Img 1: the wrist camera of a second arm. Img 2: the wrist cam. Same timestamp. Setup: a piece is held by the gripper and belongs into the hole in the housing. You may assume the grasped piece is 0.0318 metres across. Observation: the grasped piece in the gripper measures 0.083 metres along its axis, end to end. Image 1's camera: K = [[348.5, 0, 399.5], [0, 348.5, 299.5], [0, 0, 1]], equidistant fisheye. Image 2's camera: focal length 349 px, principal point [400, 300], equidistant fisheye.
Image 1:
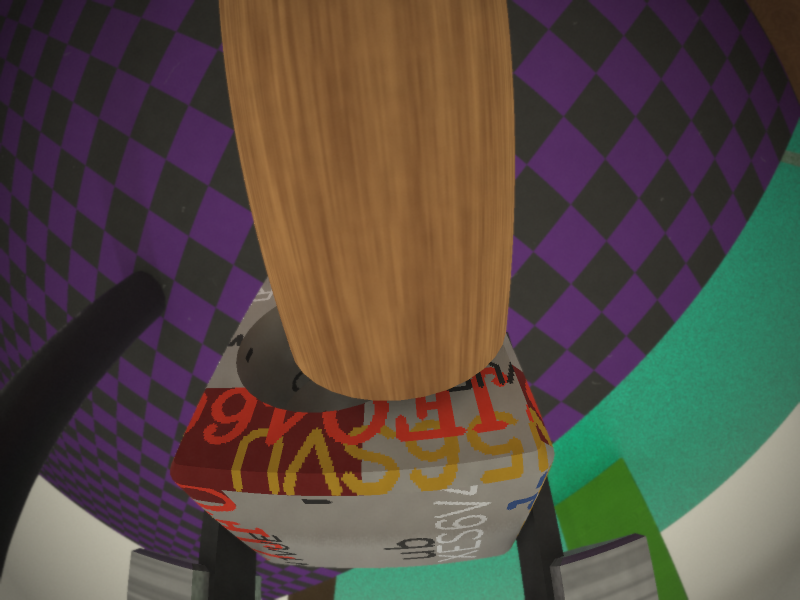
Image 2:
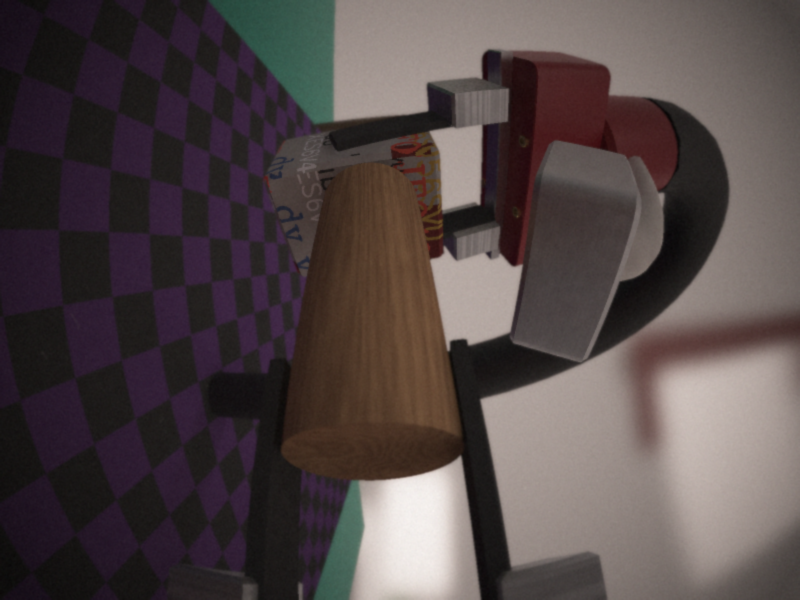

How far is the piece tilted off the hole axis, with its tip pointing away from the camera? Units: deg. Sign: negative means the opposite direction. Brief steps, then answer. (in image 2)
If it were straight, the piece would be seen about 31° from end-on
It's seen about 30° from end-on
Its tail end leans 31 - 30 = 1° towards the camera, so its tip points away from the camera
So: +1

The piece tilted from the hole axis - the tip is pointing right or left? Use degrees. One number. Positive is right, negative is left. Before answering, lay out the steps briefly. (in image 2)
Tip at [370, 205]
50 mm back along its center line: [370, 318]
If it were straight, that would be at [375, 320]
The difference has a component of 5.0 px left
At about 4.38 px/mm, that's 5.0 / 4.38 = 1.1 mm
Its tail end leans asin(1.1 / 50) = 1° that way, so its tip points right
So: +1

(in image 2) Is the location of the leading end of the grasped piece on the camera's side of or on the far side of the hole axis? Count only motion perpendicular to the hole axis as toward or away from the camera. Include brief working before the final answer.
Image 2: tip at [370, 205], hole at [369, 227]
Image 1: tip at [396, 320], hole at [332, 333]
Let g be the gap along the axis, d the offset away from image 2's camera, and s the offset to the right in image 2
s ≈ 0.7 mm
In image 2 it looks -7.3 mm out along the axis: 0.57 g + 0.82 d = -7.3
In image 1 it looks -0.6 mm out along the axis: 0.82 g + 0.23 d - 0.53 s = -0.6
Solving: g = 2.8 mm, d = -10.8 mm
So: camera's side

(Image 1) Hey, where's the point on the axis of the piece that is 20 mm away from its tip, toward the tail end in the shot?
[381, 184]

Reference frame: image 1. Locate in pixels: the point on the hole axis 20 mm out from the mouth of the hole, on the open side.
[302, 212]

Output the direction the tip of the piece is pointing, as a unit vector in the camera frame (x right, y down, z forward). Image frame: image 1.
[0.09, 0.86, 0.51]

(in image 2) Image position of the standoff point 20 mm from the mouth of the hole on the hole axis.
[370, 263]

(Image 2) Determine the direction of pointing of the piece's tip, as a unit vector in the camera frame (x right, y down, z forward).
[-0.06, -0.72, 0.70]

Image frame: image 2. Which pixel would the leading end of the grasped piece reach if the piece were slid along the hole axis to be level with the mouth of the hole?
[370, 201]

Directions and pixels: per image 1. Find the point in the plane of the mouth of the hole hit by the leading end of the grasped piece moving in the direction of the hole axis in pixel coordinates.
[398, 334]

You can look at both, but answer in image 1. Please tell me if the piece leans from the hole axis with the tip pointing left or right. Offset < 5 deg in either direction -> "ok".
ok
